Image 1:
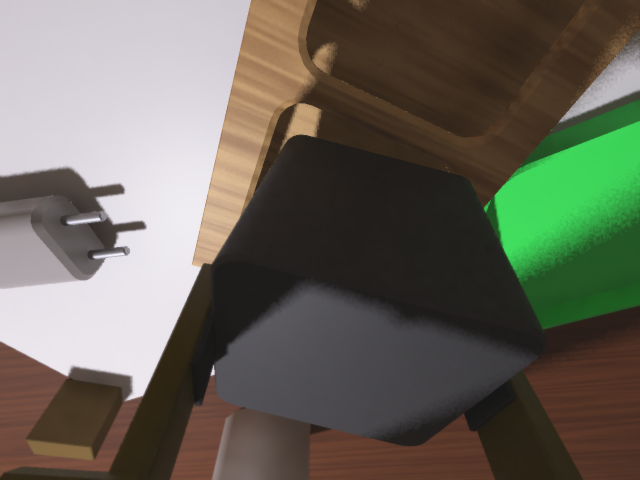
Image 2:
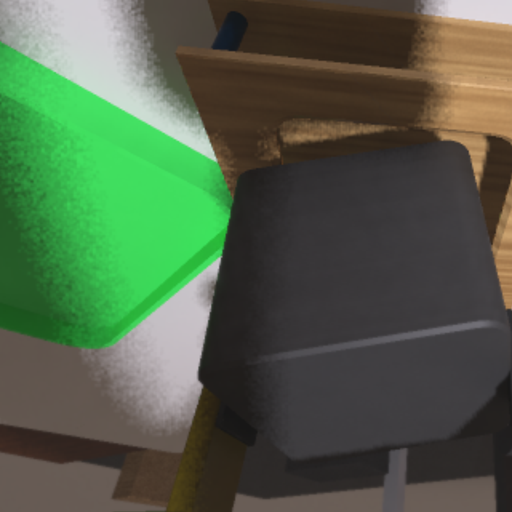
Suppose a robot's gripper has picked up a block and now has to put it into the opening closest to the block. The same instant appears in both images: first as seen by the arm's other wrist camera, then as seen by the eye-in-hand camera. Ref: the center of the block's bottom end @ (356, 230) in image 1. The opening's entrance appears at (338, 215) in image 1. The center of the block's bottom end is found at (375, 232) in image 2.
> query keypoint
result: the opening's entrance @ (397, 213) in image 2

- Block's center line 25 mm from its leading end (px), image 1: (351, 284)
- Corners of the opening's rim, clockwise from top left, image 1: (285, 95), (462, 173), (372, 292), (234, 250)
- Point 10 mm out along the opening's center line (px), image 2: (395, 241)
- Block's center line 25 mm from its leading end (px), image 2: (378, 305)
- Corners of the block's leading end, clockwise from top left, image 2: (233, 172), (465, 137), (476, 275), (308, 301)
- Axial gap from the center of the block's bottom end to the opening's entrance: 0.0069 m
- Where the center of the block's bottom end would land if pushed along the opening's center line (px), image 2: (377, 213)
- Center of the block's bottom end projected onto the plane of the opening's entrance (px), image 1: (354, 219)

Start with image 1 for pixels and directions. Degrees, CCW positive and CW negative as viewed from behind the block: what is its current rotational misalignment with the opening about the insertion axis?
11.0°

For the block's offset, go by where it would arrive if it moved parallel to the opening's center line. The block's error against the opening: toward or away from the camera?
Away

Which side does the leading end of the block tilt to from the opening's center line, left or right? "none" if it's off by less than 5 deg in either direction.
Right

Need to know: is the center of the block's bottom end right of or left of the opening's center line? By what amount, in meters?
0.0055 m right

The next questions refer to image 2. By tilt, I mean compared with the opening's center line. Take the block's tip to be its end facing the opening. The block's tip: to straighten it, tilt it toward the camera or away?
Toward, by 5.3°.

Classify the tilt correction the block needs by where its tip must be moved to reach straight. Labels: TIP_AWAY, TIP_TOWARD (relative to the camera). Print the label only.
TIP_TOWARD
